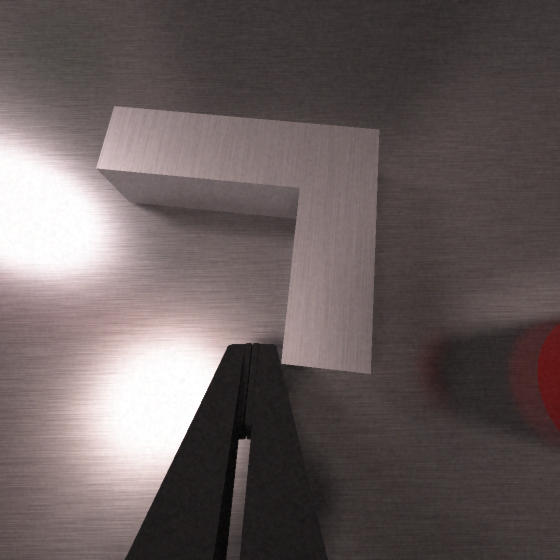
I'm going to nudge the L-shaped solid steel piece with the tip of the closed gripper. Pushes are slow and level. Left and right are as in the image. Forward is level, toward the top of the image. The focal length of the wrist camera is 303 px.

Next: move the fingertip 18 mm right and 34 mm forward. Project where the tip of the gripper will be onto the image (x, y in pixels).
[303, 257]

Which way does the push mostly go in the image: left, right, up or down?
up

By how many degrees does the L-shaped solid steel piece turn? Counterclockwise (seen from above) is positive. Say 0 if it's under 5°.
15
